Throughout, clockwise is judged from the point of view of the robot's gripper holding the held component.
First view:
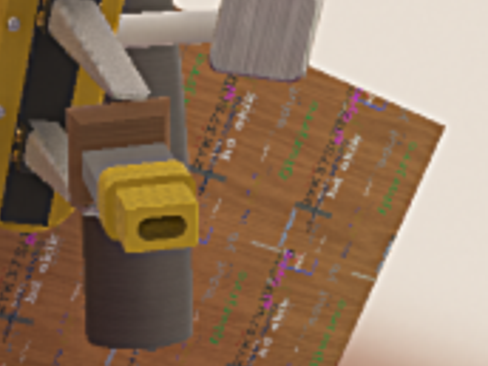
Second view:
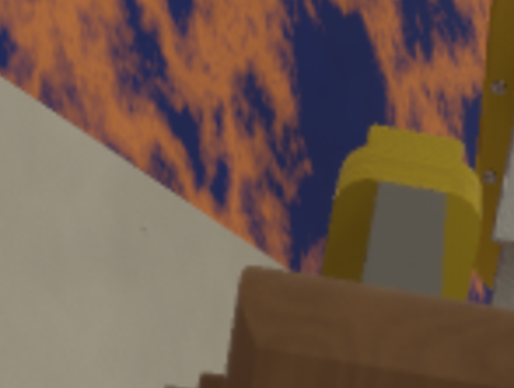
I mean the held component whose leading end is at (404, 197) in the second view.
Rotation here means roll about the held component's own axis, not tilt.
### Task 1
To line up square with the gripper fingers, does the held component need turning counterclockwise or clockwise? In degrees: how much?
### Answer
counterclockwise, 13 degrees

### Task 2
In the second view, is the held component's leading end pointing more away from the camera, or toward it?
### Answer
away

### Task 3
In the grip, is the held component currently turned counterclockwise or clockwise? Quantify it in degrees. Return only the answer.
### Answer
clockwise, 13 degrees
